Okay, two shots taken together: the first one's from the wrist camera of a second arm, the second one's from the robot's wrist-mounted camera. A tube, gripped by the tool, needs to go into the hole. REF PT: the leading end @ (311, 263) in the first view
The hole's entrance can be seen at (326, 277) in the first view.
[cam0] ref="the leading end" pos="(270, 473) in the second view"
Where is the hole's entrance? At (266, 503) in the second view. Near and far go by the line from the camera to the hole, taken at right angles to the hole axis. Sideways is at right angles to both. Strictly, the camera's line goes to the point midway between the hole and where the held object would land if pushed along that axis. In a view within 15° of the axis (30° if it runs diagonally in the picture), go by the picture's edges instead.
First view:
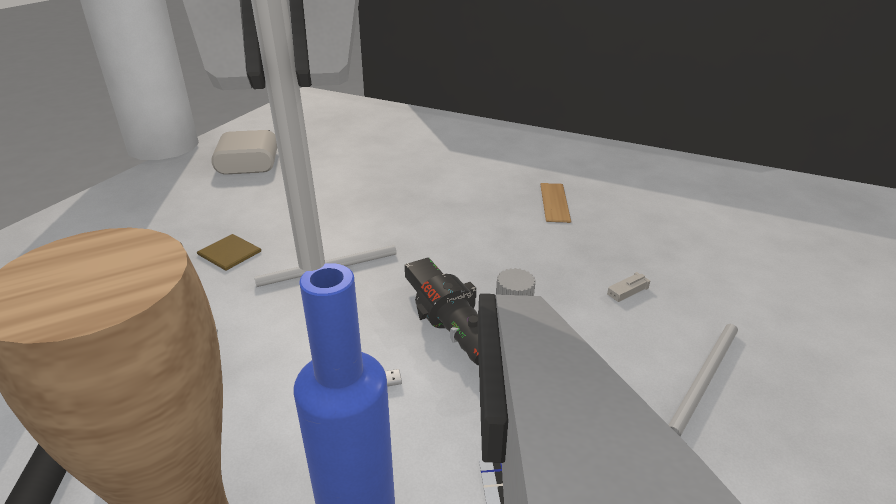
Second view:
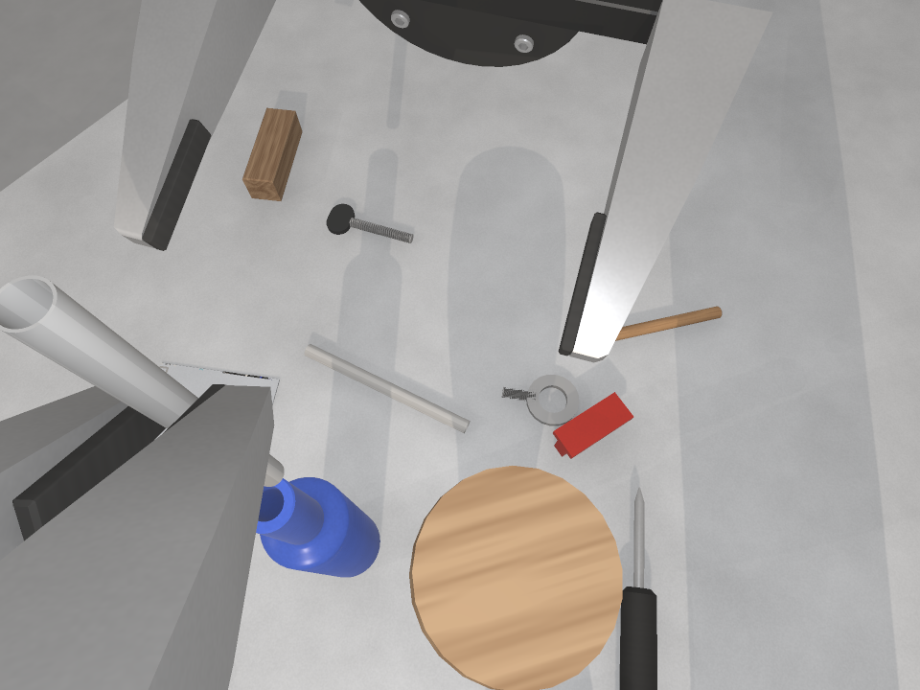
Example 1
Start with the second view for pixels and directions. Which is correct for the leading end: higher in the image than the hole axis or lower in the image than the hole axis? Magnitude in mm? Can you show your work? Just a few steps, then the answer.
Leading end at (270, 473), hole at (266, 503)
Gap along the axis ≈ 8.3 mm
Pushed straight in, it lands at (281, 480)
Its miss has a component of 27.8 px up in the image
Scale that way ≈ 4.74 px/mm
Offset = 27.8 / 4.74 = 5.9 mm
So: Higher, 5.9 mm

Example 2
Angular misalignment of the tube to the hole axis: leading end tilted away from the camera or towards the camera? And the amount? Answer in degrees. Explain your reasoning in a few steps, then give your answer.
Leading end at (270, 473)
50 mm back along its center line: (166, 401)
If it were straight, that would be at (162, 401)
The difference has a component of 4.0 px towards the camera
At about 6.71 px/mm, that's 4.0 / 6.71 = 0.6 mm
Its tail end leans asin(0.6 / 50) = 1° that way, so its leading end points away from the camera
So: Away, 1°
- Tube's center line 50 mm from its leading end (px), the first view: (273, 30)
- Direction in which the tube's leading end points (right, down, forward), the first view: [0.00, 0.83, 0.55]
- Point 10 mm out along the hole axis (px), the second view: (251, 496)
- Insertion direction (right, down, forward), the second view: [0.00, 0.40, 0.92]
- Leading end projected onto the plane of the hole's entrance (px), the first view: (316, 292)
